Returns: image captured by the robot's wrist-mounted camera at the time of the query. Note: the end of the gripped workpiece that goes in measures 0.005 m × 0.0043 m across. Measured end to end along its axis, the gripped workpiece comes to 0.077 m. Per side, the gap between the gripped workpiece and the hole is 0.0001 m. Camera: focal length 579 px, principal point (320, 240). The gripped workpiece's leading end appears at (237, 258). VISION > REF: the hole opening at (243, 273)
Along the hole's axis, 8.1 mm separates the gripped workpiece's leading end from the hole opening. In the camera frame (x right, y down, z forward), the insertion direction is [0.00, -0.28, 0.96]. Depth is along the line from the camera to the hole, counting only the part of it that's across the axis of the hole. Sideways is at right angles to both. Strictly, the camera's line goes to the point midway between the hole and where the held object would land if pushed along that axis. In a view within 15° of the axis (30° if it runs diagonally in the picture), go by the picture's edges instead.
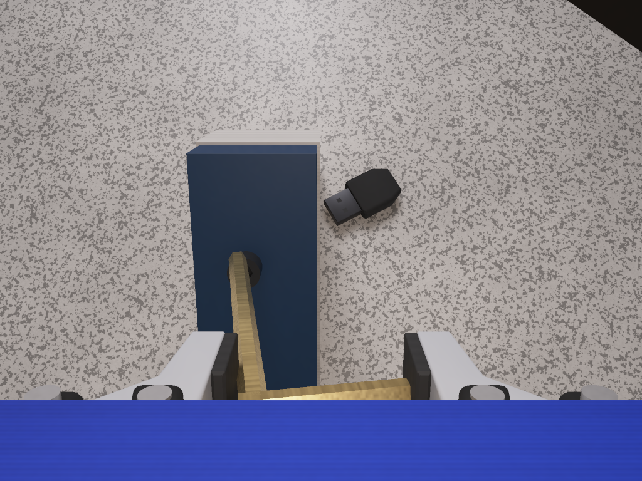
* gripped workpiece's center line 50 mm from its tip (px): (246, 338)
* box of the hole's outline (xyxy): [235, 266, 251, 281]
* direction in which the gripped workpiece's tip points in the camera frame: [-0.17, -0.30, 0.94]
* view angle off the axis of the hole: 21°
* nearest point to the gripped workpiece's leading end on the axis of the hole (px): (239, 283)
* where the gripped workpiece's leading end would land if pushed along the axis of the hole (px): (241, 250)
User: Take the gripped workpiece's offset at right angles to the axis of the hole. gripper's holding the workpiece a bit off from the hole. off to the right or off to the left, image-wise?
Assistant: to the left
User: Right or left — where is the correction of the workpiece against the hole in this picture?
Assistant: Right
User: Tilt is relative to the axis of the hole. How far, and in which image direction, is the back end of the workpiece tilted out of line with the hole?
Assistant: 10° to the right
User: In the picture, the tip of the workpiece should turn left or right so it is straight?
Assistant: right
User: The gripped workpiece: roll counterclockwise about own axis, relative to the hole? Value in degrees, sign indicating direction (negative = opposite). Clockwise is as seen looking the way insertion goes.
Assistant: 0
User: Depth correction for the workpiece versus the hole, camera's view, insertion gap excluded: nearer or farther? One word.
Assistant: farther
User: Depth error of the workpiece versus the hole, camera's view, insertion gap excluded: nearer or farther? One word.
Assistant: nearer
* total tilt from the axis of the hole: 10°
